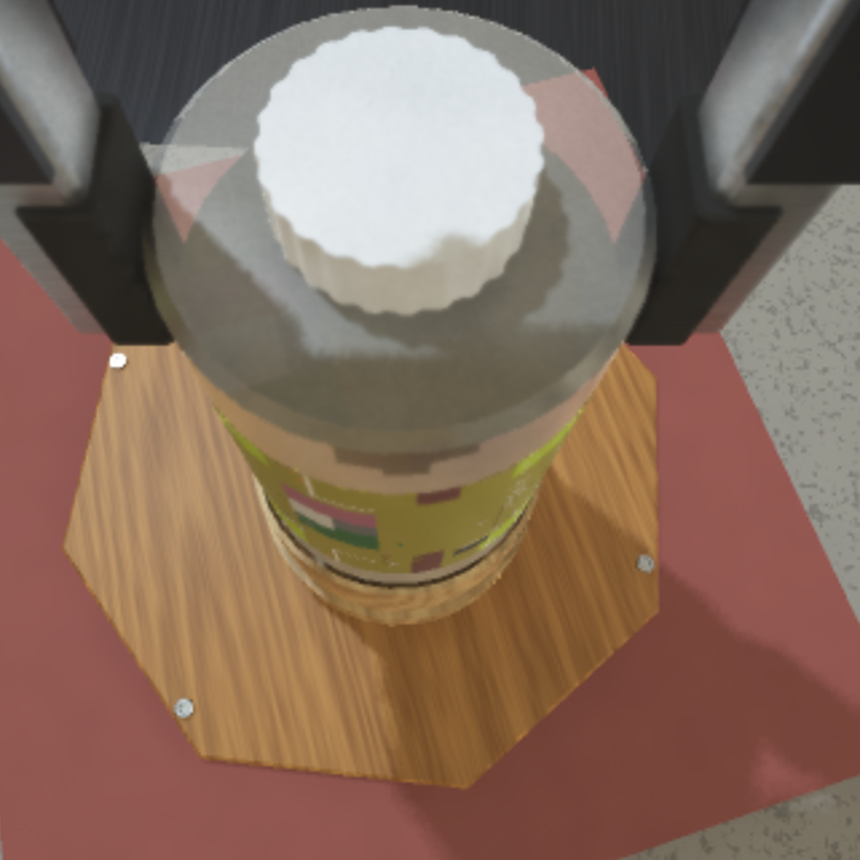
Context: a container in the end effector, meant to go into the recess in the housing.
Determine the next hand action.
It's lined up and straight, so guide it straight in.
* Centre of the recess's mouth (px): (398, 443)
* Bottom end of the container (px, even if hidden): (399, 443)
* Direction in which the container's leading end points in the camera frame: [0.00, 0.38, 0.92]
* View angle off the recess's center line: 16.5°
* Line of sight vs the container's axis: 16.5°
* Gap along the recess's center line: 0.1 mm
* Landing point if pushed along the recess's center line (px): (399, 444)
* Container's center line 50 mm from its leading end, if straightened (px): (399, 367)
